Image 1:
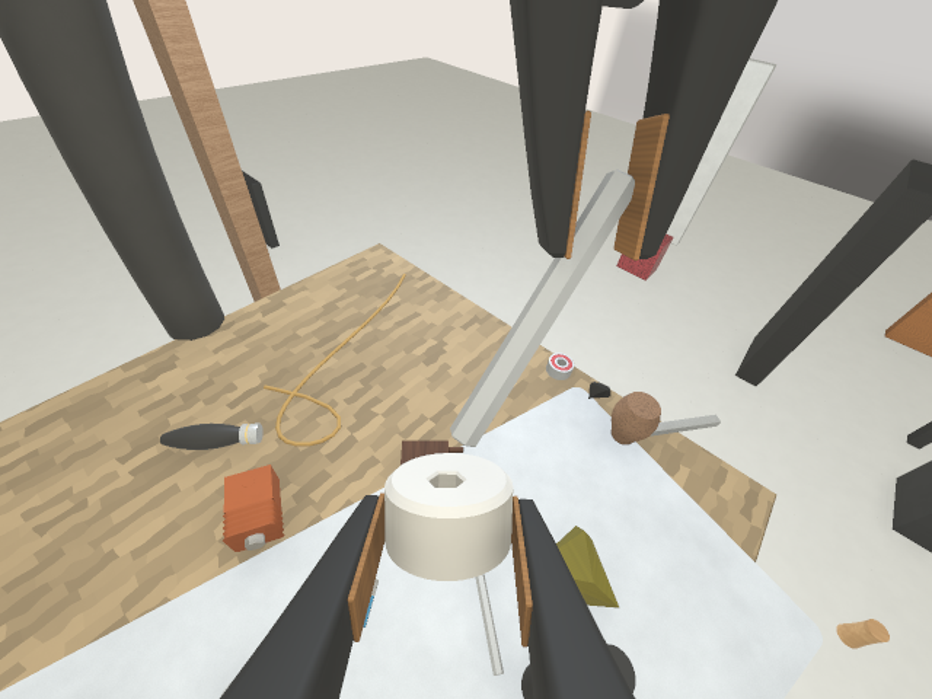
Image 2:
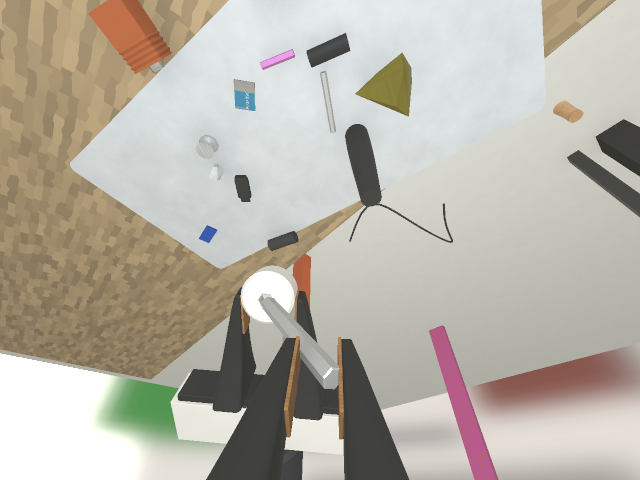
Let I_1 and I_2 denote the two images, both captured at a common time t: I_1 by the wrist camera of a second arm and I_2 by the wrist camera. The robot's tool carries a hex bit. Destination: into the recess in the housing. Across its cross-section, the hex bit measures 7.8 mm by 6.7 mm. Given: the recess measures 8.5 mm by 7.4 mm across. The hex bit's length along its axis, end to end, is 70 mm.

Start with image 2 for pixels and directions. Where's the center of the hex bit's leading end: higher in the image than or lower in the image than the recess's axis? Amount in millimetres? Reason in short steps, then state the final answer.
Tip at (267, 303), recess at (265, 301)
Gap along the axis ≈ 9.2 mm
Pushed straight in, it lands at (271, 297)
Its miss has a component of 3.7 px up in the image
Scale that way ≈ 1.71 px/mm
Offset = 3.7 / 1.71 = 2.2 mm
Final answer: 2.2 mm higher

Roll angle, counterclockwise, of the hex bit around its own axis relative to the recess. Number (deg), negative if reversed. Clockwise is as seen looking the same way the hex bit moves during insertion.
-18

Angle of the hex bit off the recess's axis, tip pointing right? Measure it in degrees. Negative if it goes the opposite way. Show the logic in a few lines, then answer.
Tip at (267, 303)
50 mm back along its center line: (306, 347)
If it were straight, that would be at (233, 352)
The difference has a component of 68.5 px right
At about 2.76 px/mm, that's 68.5 / 2.76 = 24.8 mm
Its tail end leans asin(24.8 / 50) = 30° that way, so its tip points left
Final answer: -30

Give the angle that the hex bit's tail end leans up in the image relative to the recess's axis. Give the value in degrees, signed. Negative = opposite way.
-1
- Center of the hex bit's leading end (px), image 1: (461, 439)
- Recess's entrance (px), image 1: (446, 479)
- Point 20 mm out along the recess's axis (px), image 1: (447, 398)
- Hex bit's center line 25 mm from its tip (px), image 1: (515, 351)
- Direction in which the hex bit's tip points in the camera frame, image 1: [-0.51, 0.85, 0.13]
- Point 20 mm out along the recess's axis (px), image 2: (255, 314)
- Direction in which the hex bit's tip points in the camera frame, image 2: [-0.45, -0.13, 0.88]
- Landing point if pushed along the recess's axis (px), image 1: (461, 474)

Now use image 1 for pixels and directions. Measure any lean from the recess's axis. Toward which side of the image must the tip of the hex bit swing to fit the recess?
Right

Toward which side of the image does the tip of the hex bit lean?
Left
